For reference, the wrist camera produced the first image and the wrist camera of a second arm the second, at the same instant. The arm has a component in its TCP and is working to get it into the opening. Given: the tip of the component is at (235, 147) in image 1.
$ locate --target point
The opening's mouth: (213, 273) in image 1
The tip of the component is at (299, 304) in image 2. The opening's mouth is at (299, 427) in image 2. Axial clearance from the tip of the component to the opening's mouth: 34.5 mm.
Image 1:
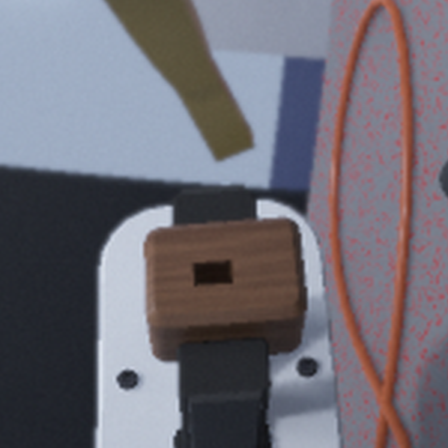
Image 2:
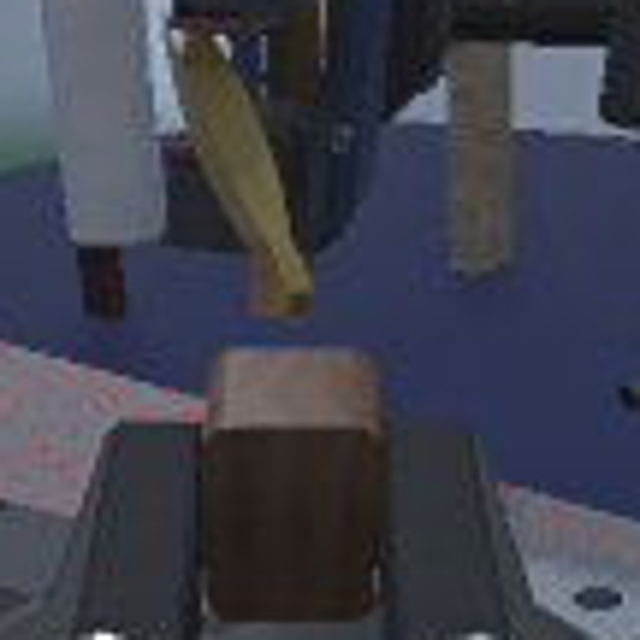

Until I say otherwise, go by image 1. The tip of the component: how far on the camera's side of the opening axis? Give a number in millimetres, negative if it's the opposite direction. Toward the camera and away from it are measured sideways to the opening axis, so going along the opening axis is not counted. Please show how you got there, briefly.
Image 1: tip at (235, 147), opening at (213, 273)
Image 2: tip at (299, 304), opening at (299, 427)
Let g be the gap along the axis, d the offset away from image 1's camera, and s the offset to the right in image 1
s ≈ 3.2 mm
In image 1 it looks 14.9 mm out along the axis: 0.44 g + 0.9 d - 0.02 s = 14.9
In image 2 it looks 15.8 mm out along the axis: 0.54 g - 0.03 d - 0.84 s = 15.8
Solving: g = 34.2 mm, d = -0.1 mm
Final answer: 0.1

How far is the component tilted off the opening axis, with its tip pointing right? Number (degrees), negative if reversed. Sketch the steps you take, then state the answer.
Tip at (235, 147)
20 mm back along its center line: (164, 20)
If it were straight, that would be at (233, 45)
The difference has a component of 68.7 px left
At about 9.19 px/mm, that's 68.7 / 9.19 = 7.5 mm
Its rear end leans asin(7.5 / 20) = 22° that way, so its tip points right
Final answer: 22

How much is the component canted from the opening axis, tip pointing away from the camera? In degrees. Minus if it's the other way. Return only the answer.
-18

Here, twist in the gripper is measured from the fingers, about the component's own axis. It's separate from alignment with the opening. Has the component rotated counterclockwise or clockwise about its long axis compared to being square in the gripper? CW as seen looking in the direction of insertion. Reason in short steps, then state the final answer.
Across its tip, its midline runs from (215, 155) to (254, 140)
Square in the fingers, that would run from (216, 157) to (254, 138)
So it's rolled about 9° clockwise
Final answer: Clockwise

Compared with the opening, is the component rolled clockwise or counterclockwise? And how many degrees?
4° counterclockwise
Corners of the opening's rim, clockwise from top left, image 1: (192, 263), (231, 260), (233, 283), (193, 286)
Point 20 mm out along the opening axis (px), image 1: (210, 207)
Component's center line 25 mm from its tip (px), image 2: (242, 172)
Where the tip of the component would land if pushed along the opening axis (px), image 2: (301, 452)
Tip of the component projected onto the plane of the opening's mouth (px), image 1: (235, 272)
